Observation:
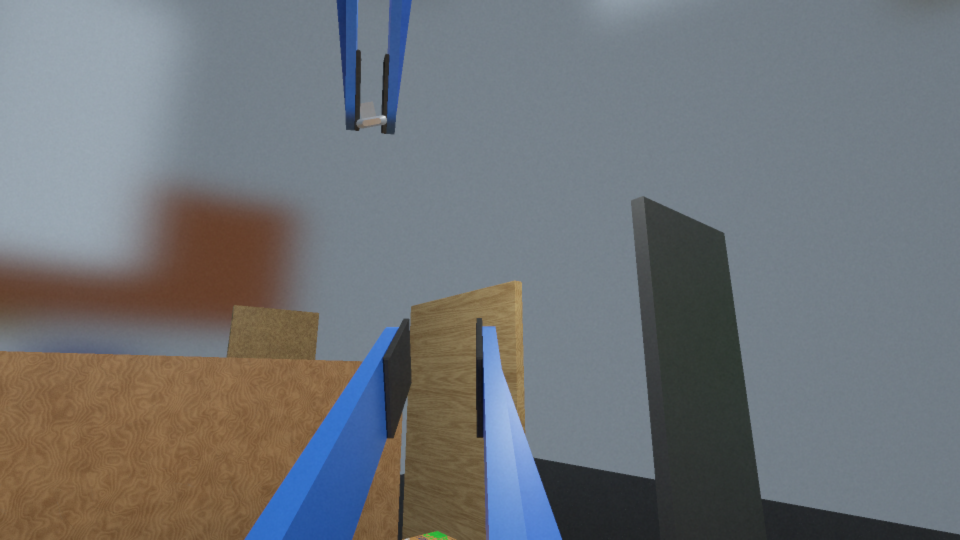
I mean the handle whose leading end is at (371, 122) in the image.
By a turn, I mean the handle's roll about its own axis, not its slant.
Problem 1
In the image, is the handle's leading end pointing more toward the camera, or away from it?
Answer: Toward

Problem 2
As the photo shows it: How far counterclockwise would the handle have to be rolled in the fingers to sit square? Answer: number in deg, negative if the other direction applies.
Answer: -15

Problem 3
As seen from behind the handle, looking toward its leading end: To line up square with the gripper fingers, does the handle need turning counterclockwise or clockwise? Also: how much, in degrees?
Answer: Counterclockwise, 15 degrees

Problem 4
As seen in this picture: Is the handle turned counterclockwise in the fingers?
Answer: Yes
